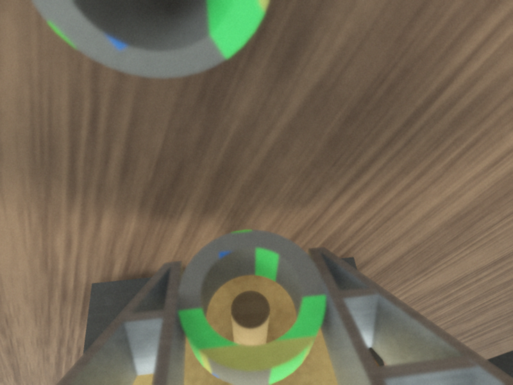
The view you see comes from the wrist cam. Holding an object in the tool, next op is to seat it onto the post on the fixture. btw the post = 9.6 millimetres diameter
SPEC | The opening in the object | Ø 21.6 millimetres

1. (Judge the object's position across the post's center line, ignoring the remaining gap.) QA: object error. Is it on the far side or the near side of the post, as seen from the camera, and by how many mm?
Near side, 2.5 mm

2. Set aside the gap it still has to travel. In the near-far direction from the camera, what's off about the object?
It's too near the camera.
